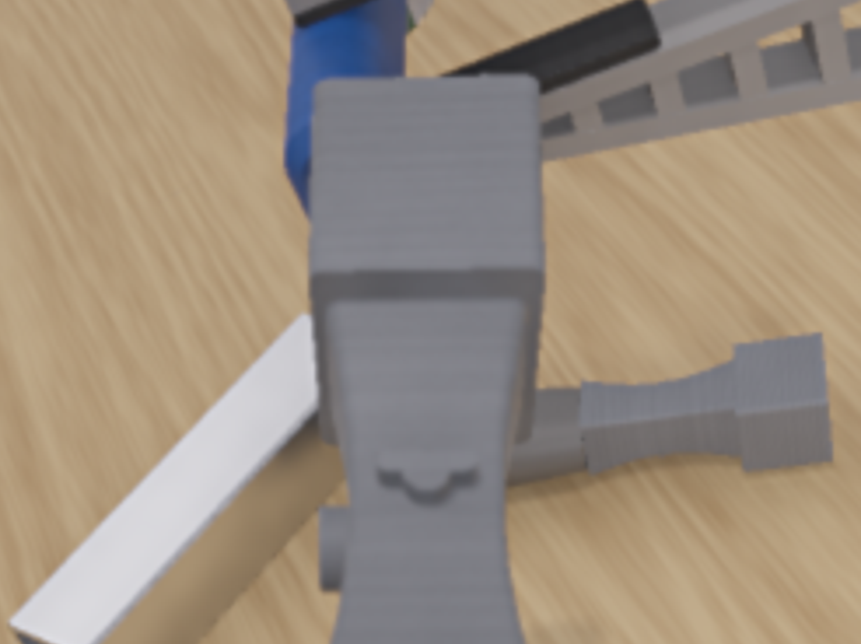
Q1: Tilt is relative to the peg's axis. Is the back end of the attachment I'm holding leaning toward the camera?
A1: No.
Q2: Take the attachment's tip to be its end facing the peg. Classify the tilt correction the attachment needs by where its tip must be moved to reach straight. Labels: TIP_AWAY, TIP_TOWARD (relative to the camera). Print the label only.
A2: TIP_AWAY
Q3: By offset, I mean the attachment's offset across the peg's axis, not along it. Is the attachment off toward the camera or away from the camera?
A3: toward the camera
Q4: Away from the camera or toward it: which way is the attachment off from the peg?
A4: toward
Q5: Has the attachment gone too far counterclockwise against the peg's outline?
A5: No
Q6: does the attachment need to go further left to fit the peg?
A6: yes
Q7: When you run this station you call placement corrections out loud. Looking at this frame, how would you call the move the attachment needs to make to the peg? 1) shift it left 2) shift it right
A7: 1
